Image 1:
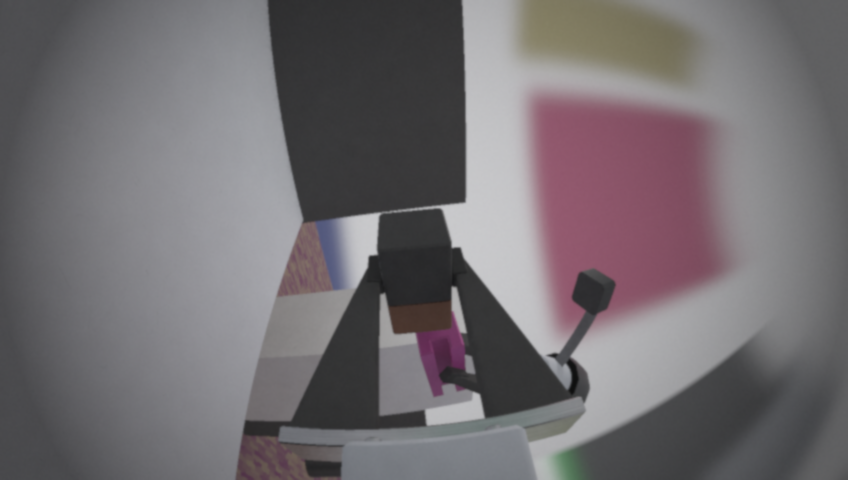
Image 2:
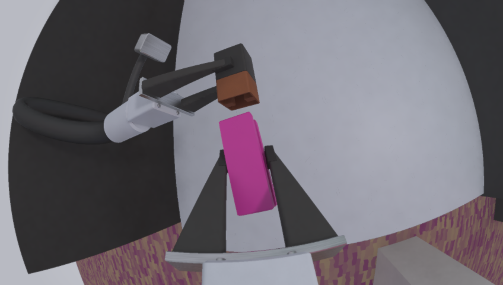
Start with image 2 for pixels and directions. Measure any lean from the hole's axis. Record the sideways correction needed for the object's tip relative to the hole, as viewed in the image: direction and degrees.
Right, 4°
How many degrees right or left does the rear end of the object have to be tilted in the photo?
4° left.
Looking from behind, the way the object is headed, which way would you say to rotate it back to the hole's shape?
Counterclockwise.
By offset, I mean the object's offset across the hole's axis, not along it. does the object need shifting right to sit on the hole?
yes
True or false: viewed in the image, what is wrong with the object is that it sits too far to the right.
False
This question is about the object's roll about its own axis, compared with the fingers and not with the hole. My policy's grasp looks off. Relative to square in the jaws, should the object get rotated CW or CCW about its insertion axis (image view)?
CW
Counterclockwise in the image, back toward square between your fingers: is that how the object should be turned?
No
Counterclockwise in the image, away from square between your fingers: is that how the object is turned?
Yes
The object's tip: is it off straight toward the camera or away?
Away, by 7°.
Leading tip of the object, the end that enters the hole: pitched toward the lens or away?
Away
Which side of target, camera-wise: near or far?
Near.
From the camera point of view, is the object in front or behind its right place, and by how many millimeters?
In front, 8.6 mm
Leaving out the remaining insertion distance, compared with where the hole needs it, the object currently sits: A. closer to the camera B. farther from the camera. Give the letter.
A
